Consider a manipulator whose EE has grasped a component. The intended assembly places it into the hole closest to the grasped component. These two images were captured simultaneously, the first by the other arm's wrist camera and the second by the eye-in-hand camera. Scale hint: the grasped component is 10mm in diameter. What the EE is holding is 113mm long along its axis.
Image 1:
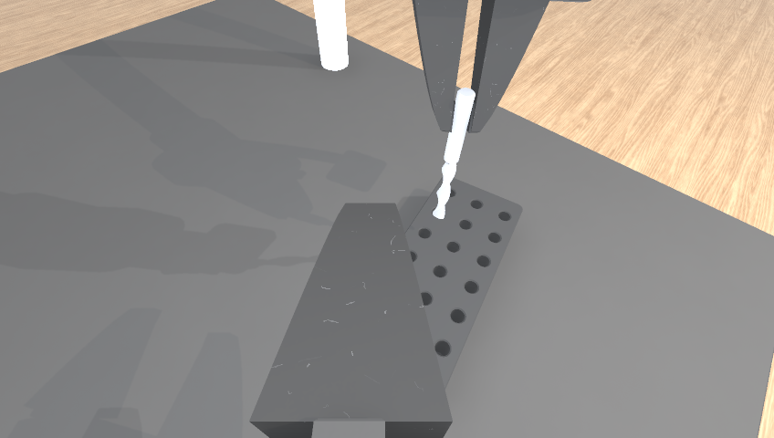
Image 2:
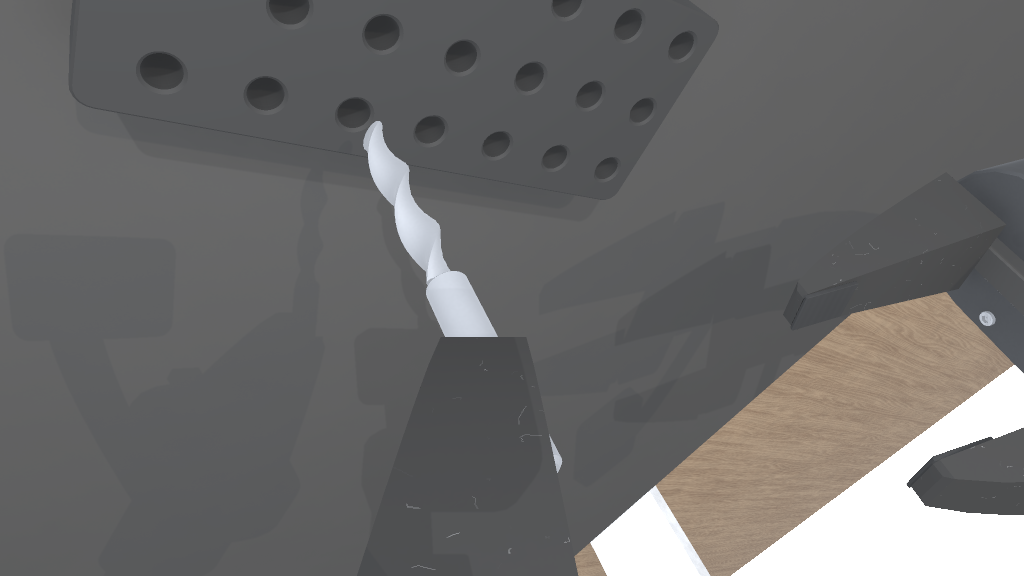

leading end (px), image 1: x=438, y=215
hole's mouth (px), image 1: x=424, y=232
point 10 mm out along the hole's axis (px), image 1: x=425, y=226
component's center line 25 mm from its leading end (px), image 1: x=442, y=195
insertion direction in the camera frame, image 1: [-0.02, 0.60, 0.80]
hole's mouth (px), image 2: x=354, y=115
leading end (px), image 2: x=372, y=135
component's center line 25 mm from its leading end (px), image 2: x=398, y=187
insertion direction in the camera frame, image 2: [-0.39, -0.68, 0.62]
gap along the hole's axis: 2.52 cm
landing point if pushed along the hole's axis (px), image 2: x=350, y=91
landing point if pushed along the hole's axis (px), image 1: x=434, y=233
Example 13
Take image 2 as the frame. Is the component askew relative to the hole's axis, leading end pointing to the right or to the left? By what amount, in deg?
0°
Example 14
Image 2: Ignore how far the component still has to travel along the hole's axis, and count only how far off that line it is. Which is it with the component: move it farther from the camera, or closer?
Move it farther from the camera, 8.1 mm.
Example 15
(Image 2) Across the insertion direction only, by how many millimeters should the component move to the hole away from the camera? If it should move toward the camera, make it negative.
+8.1 mm
